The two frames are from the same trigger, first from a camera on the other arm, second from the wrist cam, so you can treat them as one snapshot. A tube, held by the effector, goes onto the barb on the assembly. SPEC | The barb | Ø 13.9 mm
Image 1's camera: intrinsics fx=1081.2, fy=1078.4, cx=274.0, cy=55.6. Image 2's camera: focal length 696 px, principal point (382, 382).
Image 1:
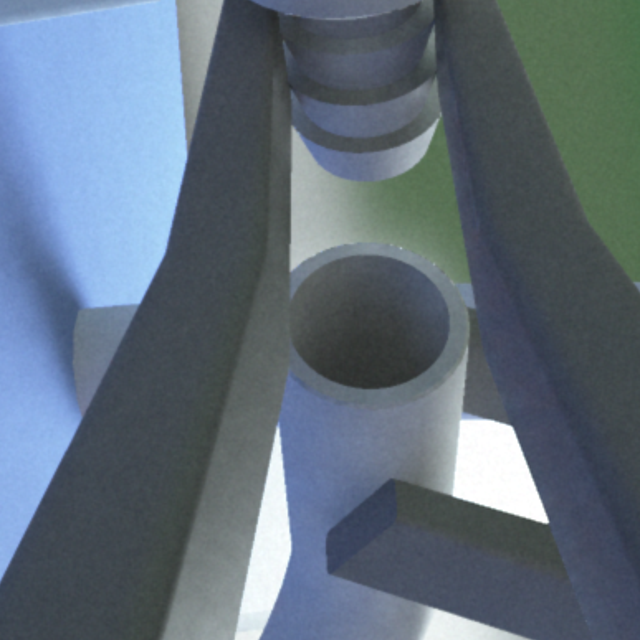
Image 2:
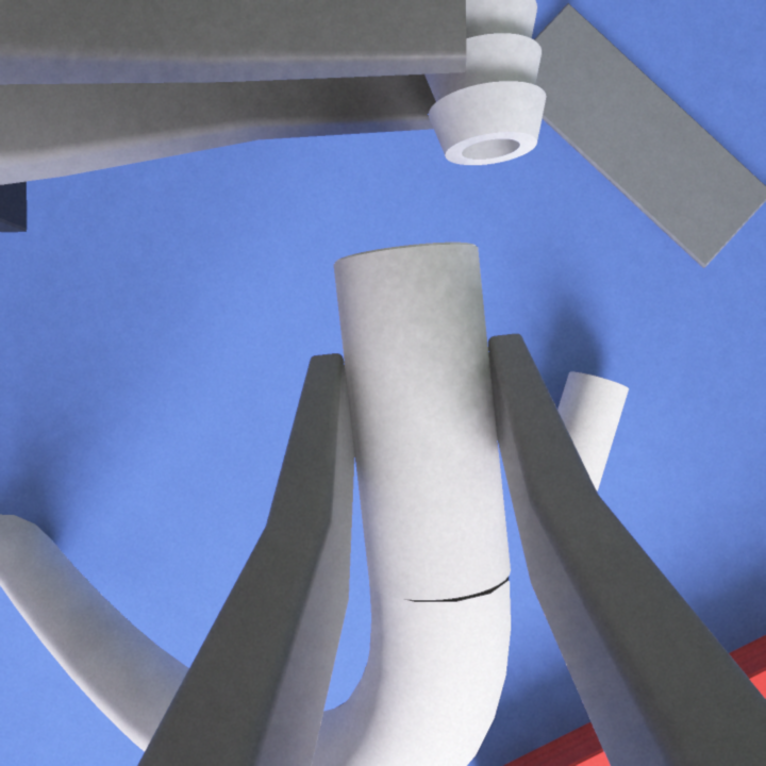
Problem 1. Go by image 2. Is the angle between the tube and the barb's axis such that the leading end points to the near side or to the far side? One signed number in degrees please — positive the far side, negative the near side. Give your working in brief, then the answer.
Leading end at (405, 254)
30 mm back along its center line: (430, 495)
If it were straight, that would be at (428, 499)
The difference has a component of 2.9 px to the far side
At about 1.37 px/mm, that's 2.9 / 1.37 = 2.1 mm
Its tail end leans asin(2.1 / 30) = 4° that way, so its leading end points to the near side
=> -4
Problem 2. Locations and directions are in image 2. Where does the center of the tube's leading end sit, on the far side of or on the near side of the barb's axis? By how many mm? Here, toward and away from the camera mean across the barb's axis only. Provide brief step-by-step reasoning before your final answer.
Image 2: leading end at (405, 254), barb at (490, 149)
Image 1: leading end at (368, 318), barb at (368, 137)
Let g be the gap along the axis, d the offset away from image 2's camera, and s the offset to the right in image 2
s ≈ -11.5 mm
In image 2 it looks 10.6 mm out along the axis: 0.95 g + 0.31 d + 0.02 s = 10.6
In image 1 it looks -1.7 mm across the axis (right is positive): -1.0 d + 0.07 s = -1.7
Solving: g = 11.1 mm, d = 0.9 mm
=> Far side, 0.9 mm
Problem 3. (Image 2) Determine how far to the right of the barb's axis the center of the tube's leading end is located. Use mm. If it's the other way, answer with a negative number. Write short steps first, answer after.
Leading end at (405, 254), barb at (490, 149)
Gap along the axis ≈ 11.1 mm
Pushed straight on, it lands at (396, 164)
Its miss has a component of 95.4 px left
Scale that way ≈ 8.32 px/mm
Offset = 95.4 / 8.32 = 11.5 mm
=> -11.5
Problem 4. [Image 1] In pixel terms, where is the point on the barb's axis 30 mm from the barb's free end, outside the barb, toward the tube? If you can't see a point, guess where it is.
(389, 336)
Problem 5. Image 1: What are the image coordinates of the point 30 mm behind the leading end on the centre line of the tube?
(368, 488)
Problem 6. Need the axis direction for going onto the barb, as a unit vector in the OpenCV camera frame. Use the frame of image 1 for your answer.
[-0.13, -0.76, -0.63]
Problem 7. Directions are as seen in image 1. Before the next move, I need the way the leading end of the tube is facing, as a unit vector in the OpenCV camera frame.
[-0.06, -0.76, -0.65]
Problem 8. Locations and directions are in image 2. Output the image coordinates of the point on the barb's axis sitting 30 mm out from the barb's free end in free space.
(515, 399)
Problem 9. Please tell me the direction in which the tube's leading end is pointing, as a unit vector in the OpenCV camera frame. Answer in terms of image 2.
[-0.11, -0.99, -0.06]
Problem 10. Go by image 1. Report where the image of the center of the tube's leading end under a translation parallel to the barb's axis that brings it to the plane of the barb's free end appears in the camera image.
(358, 235)
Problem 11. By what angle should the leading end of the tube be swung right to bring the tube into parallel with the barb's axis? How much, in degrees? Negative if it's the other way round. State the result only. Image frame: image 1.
-4
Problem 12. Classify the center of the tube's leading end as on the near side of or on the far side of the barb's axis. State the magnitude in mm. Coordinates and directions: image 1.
Near side, 11.3 mm
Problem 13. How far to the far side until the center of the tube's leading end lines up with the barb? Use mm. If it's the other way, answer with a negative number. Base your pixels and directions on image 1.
+11.3
